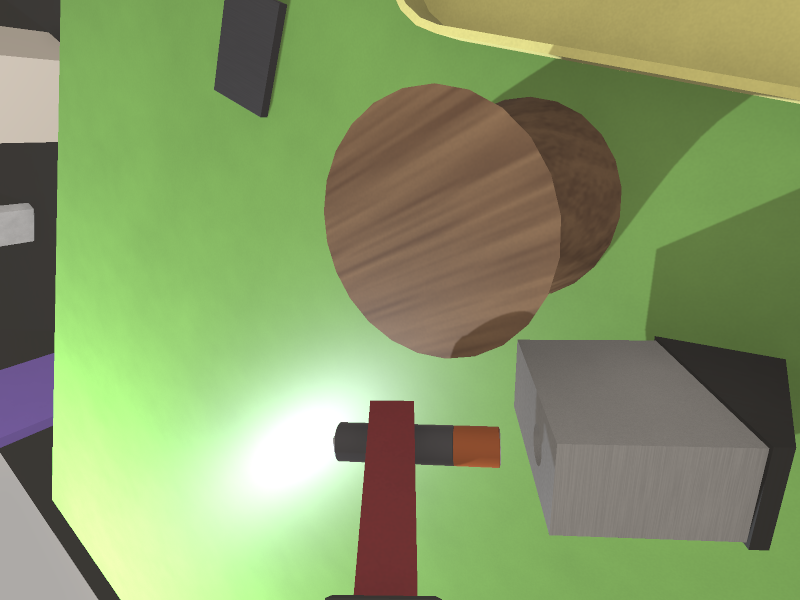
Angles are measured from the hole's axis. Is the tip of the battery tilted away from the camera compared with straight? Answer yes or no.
no
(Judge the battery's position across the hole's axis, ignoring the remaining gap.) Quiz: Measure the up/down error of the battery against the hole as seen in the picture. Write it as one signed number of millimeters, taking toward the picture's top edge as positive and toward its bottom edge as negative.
-0.9 mm
